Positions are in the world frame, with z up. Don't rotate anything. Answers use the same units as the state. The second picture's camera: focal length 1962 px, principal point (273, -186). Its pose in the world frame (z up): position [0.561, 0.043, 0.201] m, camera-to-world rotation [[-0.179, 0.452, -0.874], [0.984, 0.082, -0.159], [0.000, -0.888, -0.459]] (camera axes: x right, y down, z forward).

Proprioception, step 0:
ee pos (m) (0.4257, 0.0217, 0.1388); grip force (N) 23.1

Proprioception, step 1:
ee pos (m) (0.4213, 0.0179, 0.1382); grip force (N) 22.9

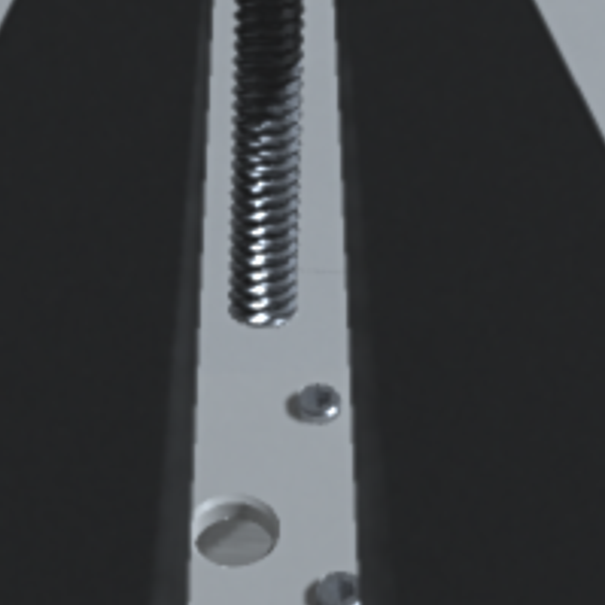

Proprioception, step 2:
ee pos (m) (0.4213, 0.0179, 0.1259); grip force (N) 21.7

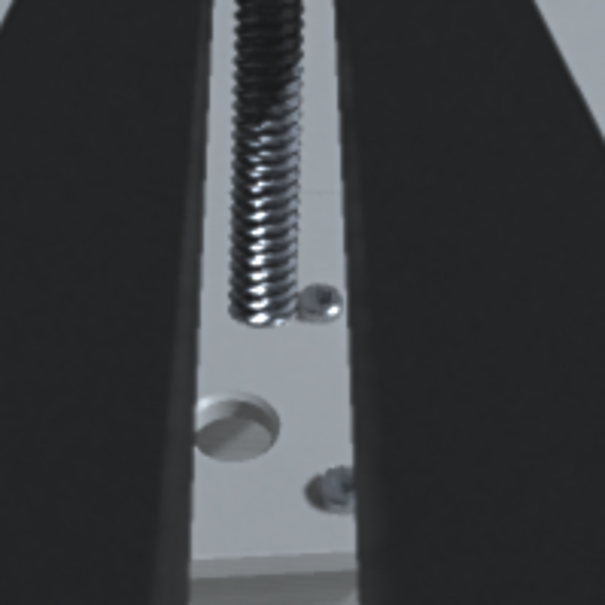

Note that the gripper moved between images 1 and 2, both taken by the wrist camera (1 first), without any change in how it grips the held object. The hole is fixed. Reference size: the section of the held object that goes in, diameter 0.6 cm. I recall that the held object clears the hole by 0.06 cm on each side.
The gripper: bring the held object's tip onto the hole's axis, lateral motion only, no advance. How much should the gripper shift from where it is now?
(0.0042, -0.0019, 0.0000)
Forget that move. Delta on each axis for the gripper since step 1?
(0.0000, 0.0000, -0.0123)
